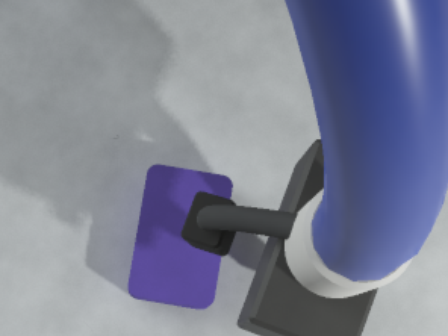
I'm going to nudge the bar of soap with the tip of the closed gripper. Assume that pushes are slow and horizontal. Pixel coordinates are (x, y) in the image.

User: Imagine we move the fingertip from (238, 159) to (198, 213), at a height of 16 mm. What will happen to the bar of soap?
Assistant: It slides along with almost no turn.
